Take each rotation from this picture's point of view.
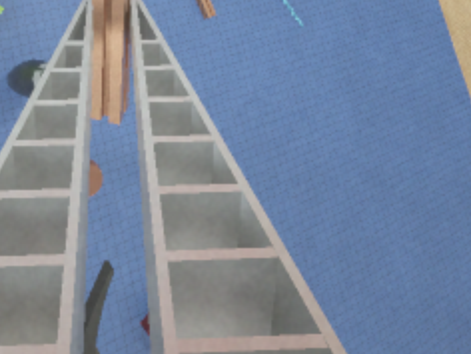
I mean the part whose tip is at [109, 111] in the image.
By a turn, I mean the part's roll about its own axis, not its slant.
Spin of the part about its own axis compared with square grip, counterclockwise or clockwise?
clockwise
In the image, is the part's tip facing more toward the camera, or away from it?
away
